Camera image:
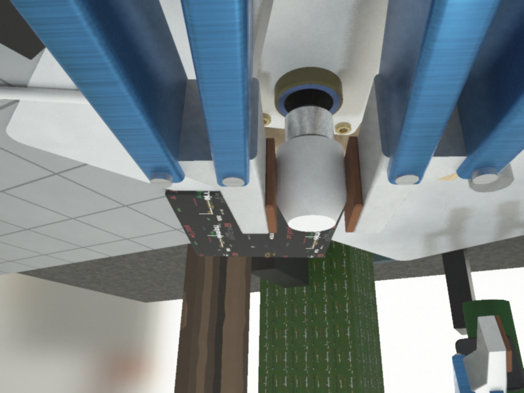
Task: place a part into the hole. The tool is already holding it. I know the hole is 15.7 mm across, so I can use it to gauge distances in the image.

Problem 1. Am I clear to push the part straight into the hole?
Yes. It's lined up and straight, so slide it straight in.

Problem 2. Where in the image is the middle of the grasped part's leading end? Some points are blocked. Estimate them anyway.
[308, 114]

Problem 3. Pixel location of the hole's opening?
[308, 104]

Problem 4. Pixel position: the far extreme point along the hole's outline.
[308, 118]

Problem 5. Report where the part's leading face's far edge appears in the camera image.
[308, 123]

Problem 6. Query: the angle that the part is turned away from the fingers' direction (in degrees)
90

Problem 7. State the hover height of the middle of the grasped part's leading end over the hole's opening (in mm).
4

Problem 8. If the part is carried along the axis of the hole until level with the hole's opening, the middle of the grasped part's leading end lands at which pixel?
[308, 104]

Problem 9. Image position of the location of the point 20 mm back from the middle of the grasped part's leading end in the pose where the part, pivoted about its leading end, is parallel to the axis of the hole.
[310, 171]
